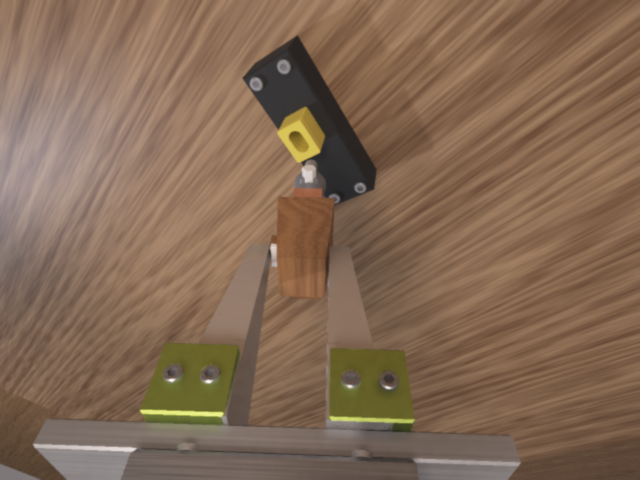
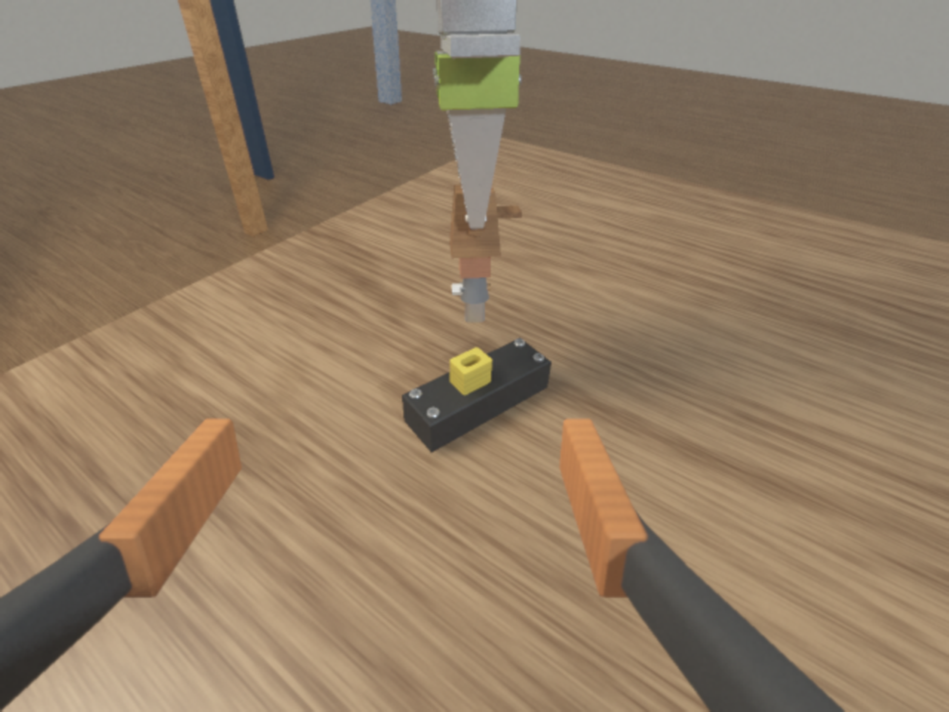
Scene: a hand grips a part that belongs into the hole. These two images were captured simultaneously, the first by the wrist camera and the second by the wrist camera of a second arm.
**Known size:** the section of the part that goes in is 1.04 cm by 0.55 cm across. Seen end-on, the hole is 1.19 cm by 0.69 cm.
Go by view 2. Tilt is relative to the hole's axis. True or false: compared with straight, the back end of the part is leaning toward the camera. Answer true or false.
false

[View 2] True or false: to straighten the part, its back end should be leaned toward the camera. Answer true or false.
true

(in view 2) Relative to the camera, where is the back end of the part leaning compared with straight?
Away from the camera

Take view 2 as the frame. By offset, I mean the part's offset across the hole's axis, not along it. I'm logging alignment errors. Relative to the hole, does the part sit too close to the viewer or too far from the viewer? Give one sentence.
It sits too far from the viewer.

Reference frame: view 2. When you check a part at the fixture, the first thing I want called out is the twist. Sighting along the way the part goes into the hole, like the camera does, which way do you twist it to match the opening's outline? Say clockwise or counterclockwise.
counterclockwise

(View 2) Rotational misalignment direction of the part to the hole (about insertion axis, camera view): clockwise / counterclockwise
clockwise

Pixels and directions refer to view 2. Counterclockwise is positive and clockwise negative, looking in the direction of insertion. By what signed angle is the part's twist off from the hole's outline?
-32.6°

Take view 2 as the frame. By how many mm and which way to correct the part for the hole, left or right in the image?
1 mm left

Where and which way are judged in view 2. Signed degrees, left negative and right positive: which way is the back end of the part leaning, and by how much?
-2.1°
